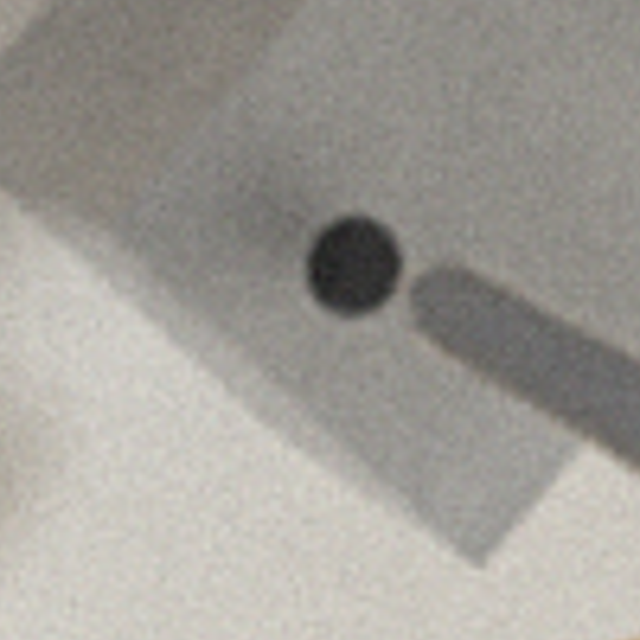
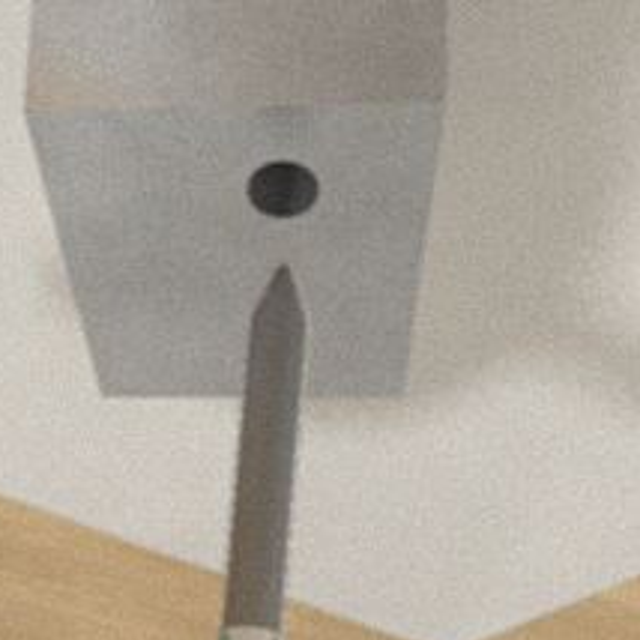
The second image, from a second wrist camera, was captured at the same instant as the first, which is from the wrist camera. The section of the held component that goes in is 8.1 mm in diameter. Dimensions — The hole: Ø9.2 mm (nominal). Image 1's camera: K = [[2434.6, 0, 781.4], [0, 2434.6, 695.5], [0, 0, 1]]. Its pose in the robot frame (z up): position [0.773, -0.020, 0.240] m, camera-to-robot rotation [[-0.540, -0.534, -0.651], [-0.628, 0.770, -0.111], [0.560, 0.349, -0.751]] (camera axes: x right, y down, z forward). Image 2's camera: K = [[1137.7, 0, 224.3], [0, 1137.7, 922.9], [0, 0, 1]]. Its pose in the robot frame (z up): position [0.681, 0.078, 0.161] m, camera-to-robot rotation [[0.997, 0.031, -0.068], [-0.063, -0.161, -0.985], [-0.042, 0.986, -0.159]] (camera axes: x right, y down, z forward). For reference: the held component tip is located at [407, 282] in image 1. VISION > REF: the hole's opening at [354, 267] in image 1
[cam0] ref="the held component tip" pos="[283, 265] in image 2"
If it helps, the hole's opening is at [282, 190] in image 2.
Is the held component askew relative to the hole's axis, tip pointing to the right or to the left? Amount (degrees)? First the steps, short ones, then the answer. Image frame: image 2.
Tip at [283, 265]
30 mm back along its center line: [263, 484]
If it were straight, that would be at [275, 487]
The difference has a component of 11.4 px to the left
At about 8.29 px/mm, that's 11.4 / 8.29 = 1.4 mm
Its rear end leans asin(1.4 / 30) = 3° that way, so its tip points to the right
Final answer: Right, 3°
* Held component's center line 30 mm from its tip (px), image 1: [592, 387]
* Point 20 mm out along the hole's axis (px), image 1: [460, 320]
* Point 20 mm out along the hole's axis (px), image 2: [277, 334]
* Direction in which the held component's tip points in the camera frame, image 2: [0.09, -0.98, 0.17]
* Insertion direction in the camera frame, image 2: [0.04, -0.99, 0.16]
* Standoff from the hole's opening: 9.9 mm
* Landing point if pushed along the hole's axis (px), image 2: [286, 195]
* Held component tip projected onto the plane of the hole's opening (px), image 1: [357, 257]

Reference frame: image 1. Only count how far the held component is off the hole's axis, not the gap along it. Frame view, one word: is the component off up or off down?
up

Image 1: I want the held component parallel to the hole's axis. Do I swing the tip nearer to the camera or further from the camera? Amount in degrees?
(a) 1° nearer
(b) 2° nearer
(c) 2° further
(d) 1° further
c
